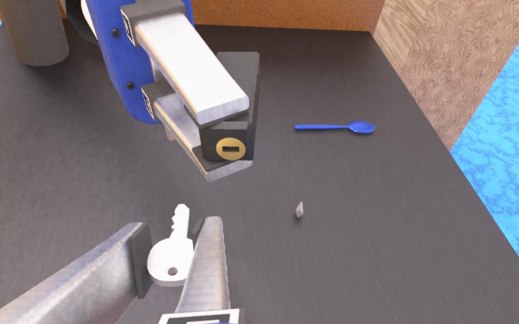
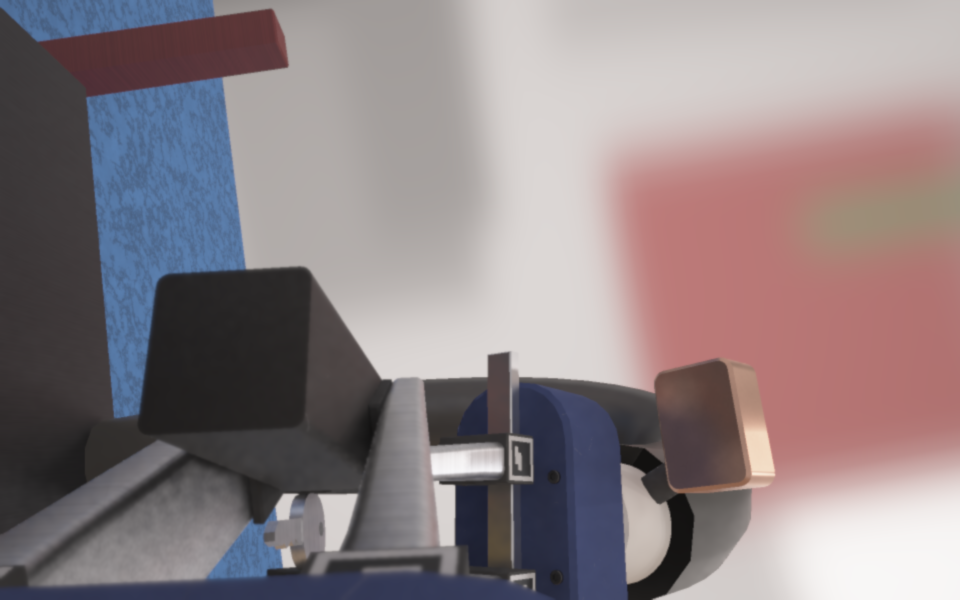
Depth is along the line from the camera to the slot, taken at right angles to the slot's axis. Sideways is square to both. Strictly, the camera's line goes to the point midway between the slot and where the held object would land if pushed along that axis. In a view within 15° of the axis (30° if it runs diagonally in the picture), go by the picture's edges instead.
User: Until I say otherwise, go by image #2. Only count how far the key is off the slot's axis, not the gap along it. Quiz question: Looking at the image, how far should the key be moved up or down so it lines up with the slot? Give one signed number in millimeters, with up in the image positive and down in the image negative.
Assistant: +26.6 mm
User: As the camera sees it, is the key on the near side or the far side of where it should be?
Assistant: the far side
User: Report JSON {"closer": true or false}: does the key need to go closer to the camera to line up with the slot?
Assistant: {"closer": true}
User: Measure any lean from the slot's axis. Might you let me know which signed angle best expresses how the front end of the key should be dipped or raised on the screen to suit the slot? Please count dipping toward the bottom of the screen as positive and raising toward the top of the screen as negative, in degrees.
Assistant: -7°
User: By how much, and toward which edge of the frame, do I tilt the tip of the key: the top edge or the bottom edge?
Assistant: 7° toward the top edge
